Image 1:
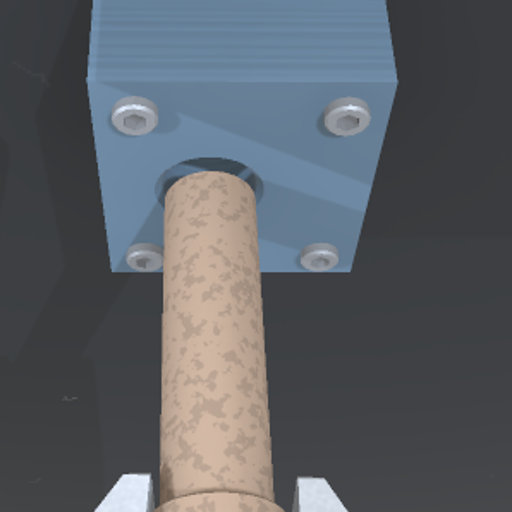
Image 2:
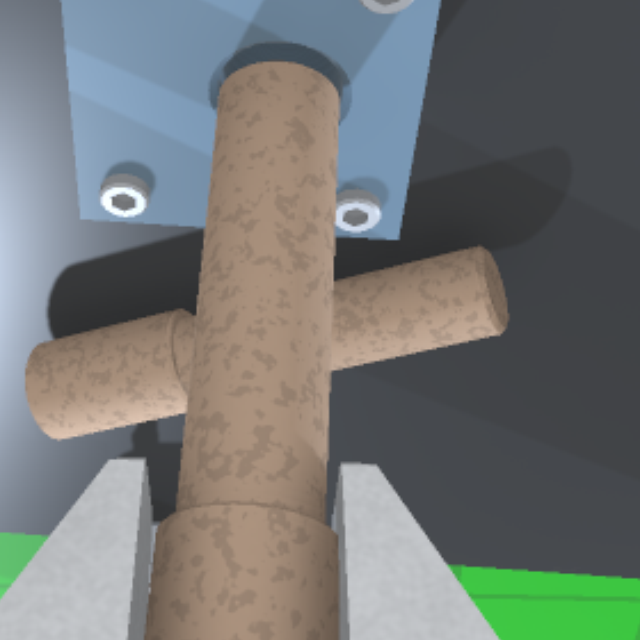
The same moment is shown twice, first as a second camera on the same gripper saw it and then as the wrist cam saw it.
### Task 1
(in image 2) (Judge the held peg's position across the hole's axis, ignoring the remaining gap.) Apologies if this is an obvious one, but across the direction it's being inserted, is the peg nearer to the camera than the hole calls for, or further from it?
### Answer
nearer
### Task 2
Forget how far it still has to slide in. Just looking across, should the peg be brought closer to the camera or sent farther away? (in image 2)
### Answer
farther away
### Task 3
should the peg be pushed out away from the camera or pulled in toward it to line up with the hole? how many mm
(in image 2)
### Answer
pushed out away from the camera, 1 mm
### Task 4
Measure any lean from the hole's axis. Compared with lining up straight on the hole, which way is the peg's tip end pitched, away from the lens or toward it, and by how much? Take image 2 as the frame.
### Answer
Toward the lens, 7°
